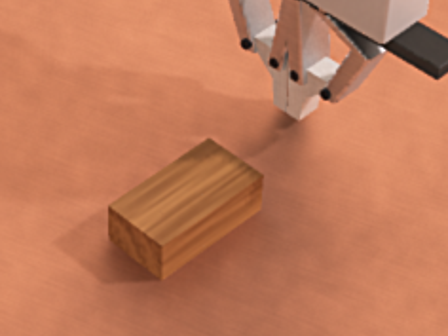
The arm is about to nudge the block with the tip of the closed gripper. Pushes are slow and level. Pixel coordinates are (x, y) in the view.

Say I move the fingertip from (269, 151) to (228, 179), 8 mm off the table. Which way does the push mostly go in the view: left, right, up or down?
left

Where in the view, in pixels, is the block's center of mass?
(186, 207)

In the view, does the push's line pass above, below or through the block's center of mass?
Through it

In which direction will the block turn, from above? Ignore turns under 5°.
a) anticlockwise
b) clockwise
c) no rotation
c
